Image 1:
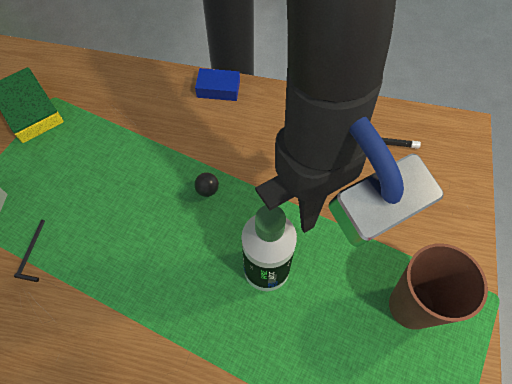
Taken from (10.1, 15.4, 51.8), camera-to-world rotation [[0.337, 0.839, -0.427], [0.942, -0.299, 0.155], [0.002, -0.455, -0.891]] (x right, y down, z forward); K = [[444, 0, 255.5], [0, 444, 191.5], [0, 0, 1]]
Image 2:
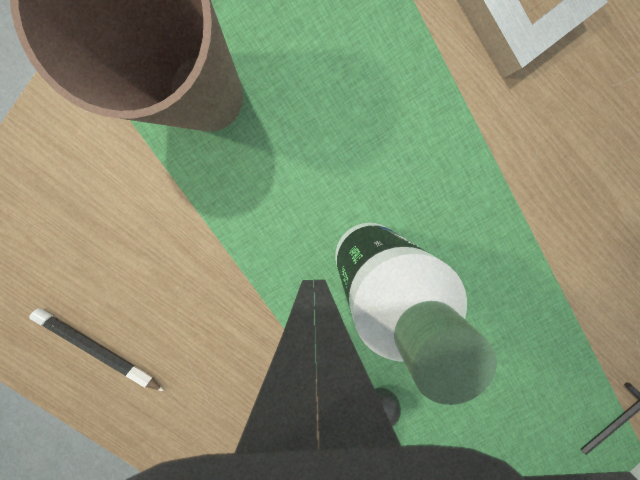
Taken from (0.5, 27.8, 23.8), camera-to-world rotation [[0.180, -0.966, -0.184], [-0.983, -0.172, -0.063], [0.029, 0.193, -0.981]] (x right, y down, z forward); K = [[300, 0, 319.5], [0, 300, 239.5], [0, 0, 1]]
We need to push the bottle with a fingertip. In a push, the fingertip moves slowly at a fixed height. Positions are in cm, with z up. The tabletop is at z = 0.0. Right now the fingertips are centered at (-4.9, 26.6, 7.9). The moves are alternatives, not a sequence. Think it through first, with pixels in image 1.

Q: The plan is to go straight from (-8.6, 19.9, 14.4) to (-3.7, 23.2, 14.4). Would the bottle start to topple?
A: Center of mass: (268, 251)
Path: (234, 191) to (285, 225)
The push is 14.4 cm up, and the edge of the base is 2.7 cm past the center of mass.
Tipping takes table friction over about 0.2, and most tables have more.
Answer: Yes

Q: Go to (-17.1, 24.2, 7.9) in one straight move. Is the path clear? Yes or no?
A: Path of the gripper's tip: (307, 229) to (247, 144)
Height above the table: 7.9 cm to 7.9 cm
Nothing is in the way.
Answer: Yes

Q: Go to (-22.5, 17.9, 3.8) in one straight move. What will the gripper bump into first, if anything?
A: Path of the gripper's tip: (307, 229) to (188, 142)
Height above the table: 7.9 cm to 3.8 cm
Nothing is in the way.
Answer: Nothing
